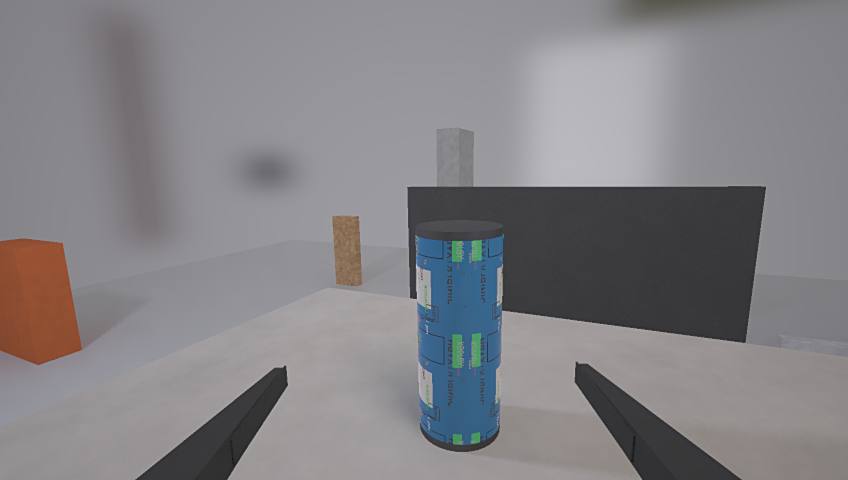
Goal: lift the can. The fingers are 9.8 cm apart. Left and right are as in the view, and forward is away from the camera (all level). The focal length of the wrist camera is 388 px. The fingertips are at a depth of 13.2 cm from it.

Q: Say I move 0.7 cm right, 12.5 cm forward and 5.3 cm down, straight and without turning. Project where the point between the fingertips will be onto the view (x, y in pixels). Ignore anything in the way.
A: [439, 350]

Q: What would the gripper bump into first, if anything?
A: Nothing
